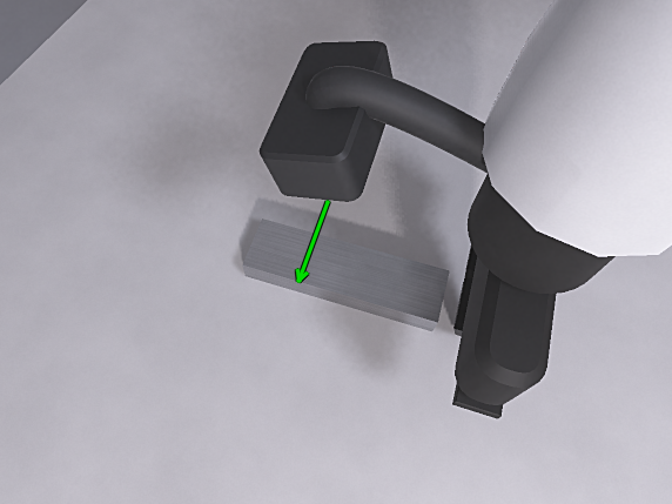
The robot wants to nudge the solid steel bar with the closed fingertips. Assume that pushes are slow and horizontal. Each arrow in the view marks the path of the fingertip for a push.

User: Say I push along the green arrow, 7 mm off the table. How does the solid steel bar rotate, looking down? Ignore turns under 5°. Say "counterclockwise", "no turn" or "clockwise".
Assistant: counterclockwise
